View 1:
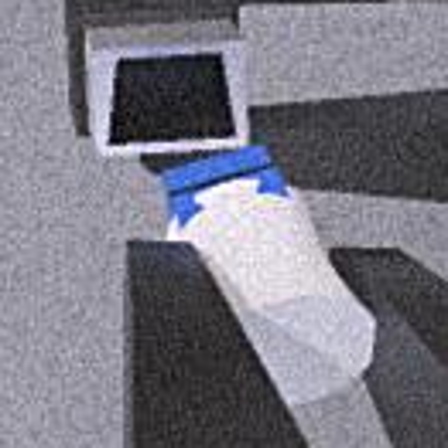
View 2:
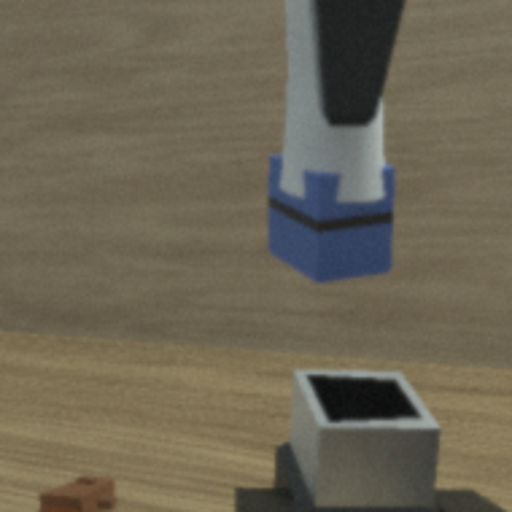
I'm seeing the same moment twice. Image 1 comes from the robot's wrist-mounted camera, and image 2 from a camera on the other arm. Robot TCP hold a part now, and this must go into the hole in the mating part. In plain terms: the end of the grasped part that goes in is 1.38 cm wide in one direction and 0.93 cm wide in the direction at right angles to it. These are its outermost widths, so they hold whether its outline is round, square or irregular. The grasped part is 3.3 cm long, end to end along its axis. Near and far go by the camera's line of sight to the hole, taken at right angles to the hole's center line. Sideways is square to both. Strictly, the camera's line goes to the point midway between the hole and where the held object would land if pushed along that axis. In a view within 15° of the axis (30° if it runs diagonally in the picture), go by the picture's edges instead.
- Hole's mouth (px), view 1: (170, 98)
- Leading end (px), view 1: (221, 193)
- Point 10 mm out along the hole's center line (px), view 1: (184, 126)
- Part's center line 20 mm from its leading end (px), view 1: (261, 279)
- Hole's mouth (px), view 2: (362, 397)
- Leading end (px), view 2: (329, 264)
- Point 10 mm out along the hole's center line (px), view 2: (368, 317)
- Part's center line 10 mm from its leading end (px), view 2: (331, 176)
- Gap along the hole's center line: 17.0 mm
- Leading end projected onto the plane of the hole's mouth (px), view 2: (320, 405)
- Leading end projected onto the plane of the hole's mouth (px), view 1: (195, 139)
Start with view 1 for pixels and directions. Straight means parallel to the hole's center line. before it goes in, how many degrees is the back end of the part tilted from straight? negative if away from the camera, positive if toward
-2°
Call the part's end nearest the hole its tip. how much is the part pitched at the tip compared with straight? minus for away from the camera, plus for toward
+2°
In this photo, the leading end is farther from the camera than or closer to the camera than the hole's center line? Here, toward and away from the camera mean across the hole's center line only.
Farther
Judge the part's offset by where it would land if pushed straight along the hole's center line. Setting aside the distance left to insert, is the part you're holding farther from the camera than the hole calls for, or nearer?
Farther
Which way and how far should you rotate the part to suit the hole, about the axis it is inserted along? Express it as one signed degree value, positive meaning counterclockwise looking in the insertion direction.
-14°
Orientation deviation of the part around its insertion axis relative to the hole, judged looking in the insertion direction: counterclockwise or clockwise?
counterclockwise
